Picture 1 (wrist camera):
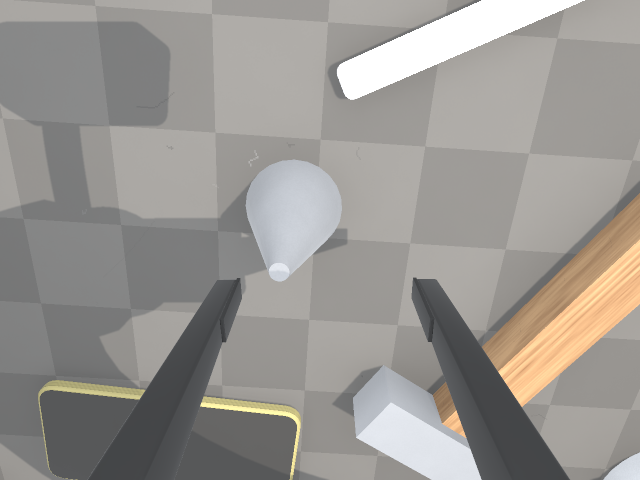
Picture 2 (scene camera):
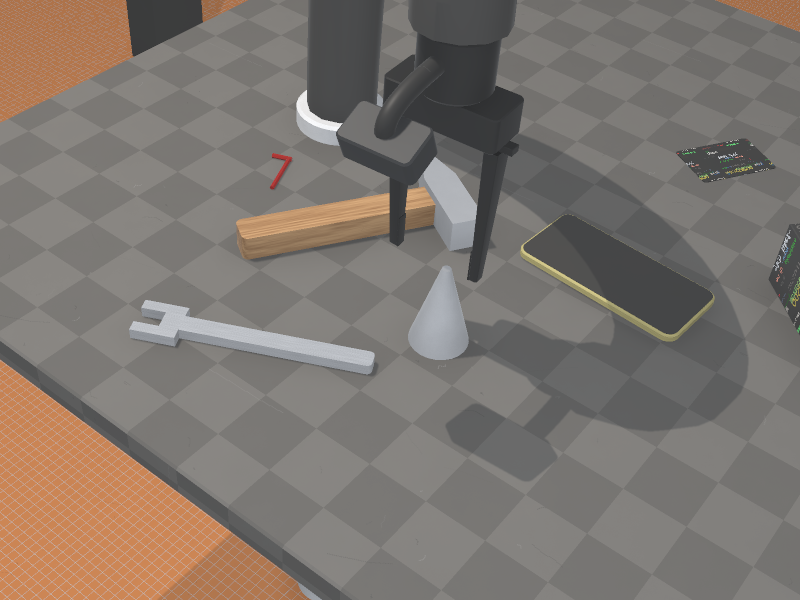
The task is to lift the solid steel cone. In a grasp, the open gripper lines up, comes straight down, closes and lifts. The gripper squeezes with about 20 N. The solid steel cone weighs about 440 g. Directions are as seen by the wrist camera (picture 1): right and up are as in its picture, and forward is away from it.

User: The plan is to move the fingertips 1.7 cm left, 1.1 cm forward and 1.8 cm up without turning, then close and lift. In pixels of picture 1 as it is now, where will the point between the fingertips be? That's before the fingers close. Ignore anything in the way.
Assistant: (284, 238)

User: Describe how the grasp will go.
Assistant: It's held firmly, and lifts cleanly.
